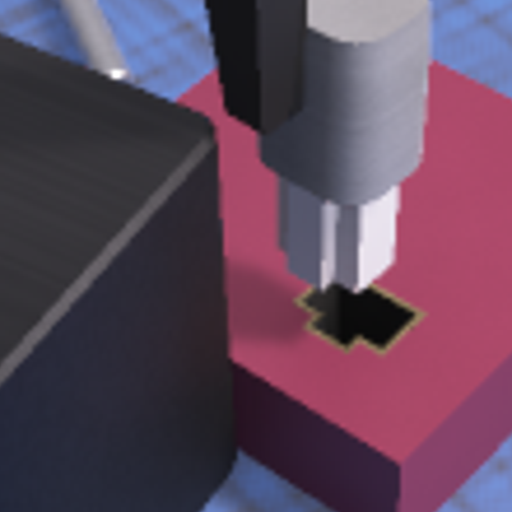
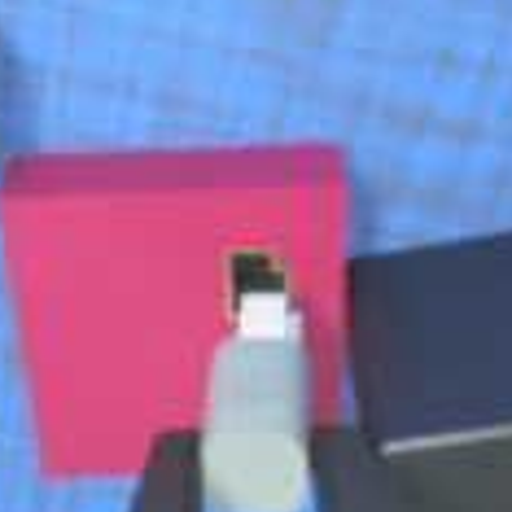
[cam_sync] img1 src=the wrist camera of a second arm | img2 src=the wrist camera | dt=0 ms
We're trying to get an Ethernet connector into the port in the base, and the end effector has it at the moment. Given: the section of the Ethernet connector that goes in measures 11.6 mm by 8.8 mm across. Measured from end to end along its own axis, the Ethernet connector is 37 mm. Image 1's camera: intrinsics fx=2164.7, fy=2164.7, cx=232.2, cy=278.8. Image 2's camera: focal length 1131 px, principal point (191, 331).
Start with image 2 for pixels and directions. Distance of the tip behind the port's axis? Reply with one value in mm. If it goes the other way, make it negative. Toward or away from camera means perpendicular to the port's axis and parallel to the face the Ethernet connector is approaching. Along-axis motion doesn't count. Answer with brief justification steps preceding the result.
Image 2: tip at (265, 324), port at (251, 284)
Image 1: tip at (334, 257), port at (359, 308)
Let g be the gap along the axis, d the offset away from image 2's camera, and s the offset to the right in image 2
s ≈ 2.0 mm
In image 2 it looks 6.4 mm out along the axis: 0.52 g + 0.86 d - 0.01 s = 6.4
In image 1 it looks -2.8 mm across the axis (right is positive): -0.79 d - 0.61 s = -2.8
Solving: g = 9.0 mm, d = 2.0 mm
=> 2.0
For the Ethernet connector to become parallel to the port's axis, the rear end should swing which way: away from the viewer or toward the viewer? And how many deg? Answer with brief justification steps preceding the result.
If it were straight, the Ethernet connector would be seen about 33° from end-on
It's seen about 34° from end-on
Its rear end leans 34 - 33 = 1° away from the viewer, so its tip points toward the viewer
=> Toward, 1°
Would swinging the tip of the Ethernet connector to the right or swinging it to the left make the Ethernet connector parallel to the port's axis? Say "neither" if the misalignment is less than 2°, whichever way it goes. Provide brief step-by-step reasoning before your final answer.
Tip at (265, 324)
30 mm back along its center line: (256, 444)
If it were straight, that would be at (271, 443)
The difference has a component of 14.8 px to the left
At about 7.26 px/mm, that's 14.8 / 7.26 = 2.0 mm
Its rear end leans asin(2.0 / 30) = 4° that way, so its tip points to the right
=> Left
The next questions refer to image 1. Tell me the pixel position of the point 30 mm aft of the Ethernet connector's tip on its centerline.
(344, 45)
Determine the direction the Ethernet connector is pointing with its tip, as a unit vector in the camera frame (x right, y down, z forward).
[0.00, 0.72, 0.69]
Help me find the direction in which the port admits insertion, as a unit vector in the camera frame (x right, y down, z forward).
[0.04, 0.68, 0.73]
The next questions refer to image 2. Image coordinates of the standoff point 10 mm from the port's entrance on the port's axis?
(252, 317)
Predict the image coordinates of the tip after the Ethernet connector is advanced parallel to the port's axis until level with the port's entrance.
(263, 294)
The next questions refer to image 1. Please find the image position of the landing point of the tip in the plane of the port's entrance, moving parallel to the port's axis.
(334, 310)
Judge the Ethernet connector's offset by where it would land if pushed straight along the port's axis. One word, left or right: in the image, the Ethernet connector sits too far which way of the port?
left
